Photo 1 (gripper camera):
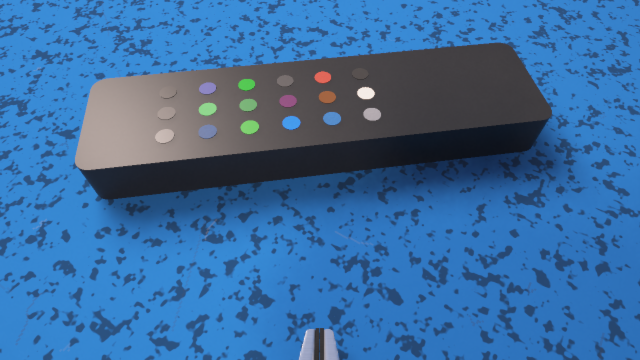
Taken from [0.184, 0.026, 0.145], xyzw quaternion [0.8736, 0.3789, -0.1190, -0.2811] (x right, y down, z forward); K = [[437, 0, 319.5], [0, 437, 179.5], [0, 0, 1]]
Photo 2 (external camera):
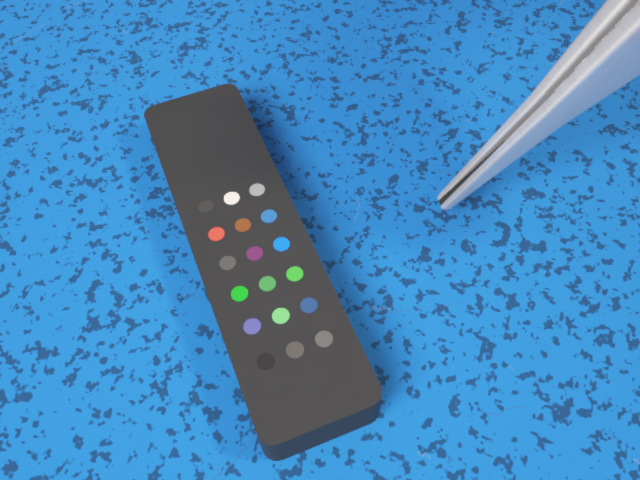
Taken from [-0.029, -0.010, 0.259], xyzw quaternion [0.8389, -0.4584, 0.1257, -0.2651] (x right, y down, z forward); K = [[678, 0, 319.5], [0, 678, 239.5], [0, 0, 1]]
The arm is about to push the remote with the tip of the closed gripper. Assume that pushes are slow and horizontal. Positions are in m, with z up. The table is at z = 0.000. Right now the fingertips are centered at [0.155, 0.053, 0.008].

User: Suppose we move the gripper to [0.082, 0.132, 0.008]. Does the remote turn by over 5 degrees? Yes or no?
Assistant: Yes

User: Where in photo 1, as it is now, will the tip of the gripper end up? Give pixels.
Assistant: [335, 90]

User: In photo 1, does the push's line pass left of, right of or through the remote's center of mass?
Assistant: Right of it

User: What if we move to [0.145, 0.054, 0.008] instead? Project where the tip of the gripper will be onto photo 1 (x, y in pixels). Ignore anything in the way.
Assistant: [299, 306]

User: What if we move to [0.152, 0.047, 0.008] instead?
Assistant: [298, 339]
